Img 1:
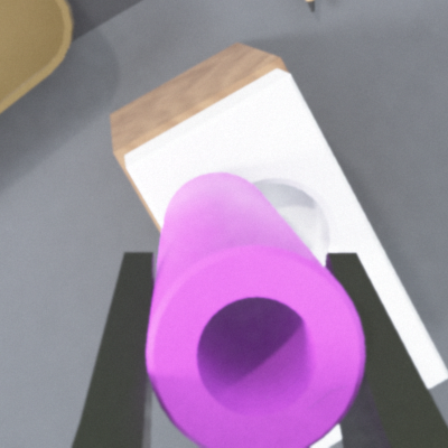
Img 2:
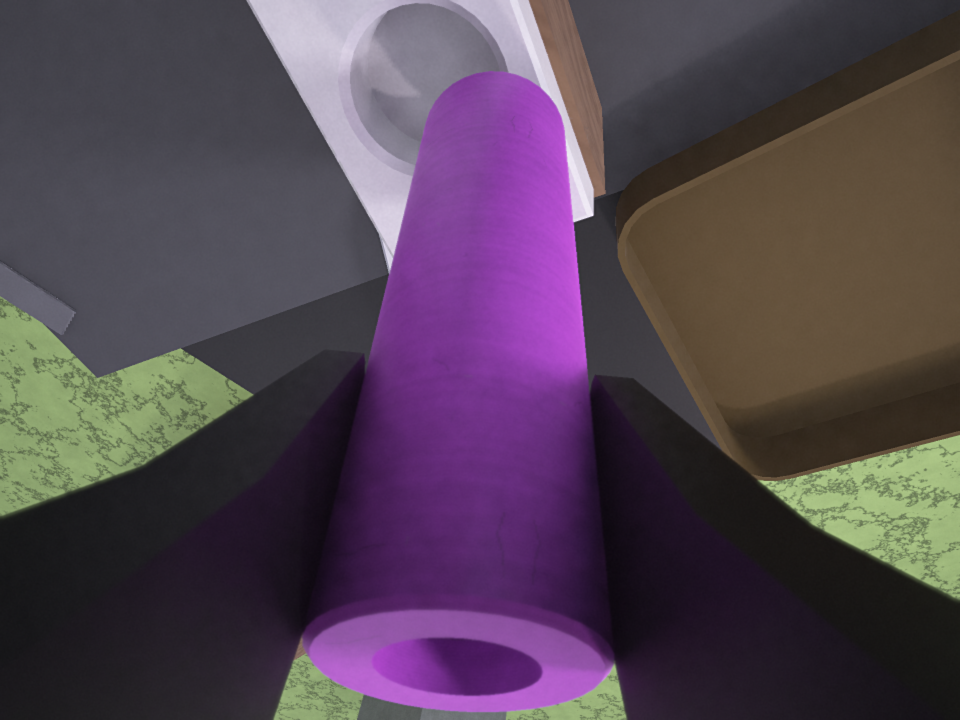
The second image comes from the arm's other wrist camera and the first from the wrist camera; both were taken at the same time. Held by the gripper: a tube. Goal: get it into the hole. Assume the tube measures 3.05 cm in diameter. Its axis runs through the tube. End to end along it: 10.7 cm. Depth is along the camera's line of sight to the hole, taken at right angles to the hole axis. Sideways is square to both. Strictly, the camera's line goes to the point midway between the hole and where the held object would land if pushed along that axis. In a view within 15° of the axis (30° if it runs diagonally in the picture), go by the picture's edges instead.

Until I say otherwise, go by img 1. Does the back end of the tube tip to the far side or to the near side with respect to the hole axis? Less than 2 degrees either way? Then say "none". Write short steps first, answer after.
Leading end at (218,227)
50 mm back along its center line: (229,266)
If it were straight, that would be at (253,296)
The difference has a component of 36.1 px to the near side
At about 4.45 px/mm, that's 36.1 / 4.45 = 8.1 mm
Its back end leans asin(8.1 / 50) = 9° that way, so its leading end points to the far side
Answer: near side
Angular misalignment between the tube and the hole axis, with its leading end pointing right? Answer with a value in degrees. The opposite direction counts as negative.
1
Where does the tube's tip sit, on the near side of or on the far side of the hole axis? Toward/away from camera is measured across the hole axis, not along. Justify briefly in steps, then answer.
Img 1: leading end at (218,227), hole at (273,243)
Img 2: leading end at (494,143), hole at (423,94)
Let g be the gap along the axis, d the offset away from img 1's camera, and s the offset to the right in img 1
s ≈ -11.0 mm
In img 1 it looks -12.2 mm out along the axis: 0.38 g + 0.93 d + 0.06 s = -12.2
In img 2 it looks -2.0 mm out along the axis: 0.34 g - 0.39 d + 0.86 s = -2.0
Solving: g = 5.2 mm, d = -14.6 mm
Answer: near side
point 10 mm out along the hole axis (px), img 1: (281,254)
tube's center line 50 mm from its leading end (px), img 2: (483,292)
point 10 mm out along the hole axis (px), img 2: (413,107)
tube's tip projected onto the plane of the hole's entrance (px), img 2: (496,135)
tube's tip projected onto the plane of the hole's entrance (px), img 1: (215,222)
